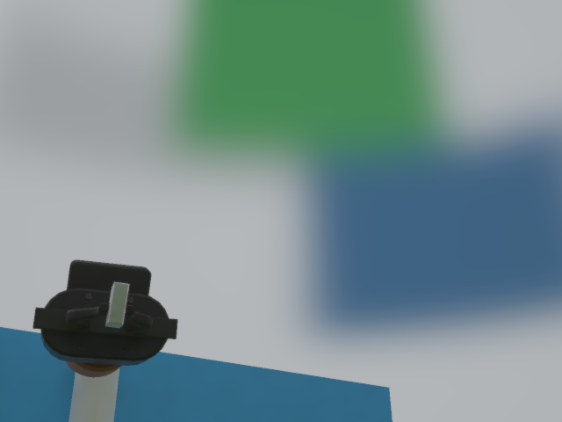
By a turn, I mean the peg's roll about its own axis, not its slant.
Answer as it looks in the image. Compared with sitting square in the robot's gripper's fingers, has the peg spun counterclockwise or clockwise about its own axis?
Clockwise
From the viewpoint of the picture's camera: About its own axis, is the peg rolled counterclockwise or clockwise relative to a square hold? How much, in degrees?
Clockwise, 3 degrees
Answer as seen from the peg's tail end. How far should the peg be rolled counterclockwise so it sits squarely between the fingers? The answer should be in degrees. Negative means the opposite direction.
-3
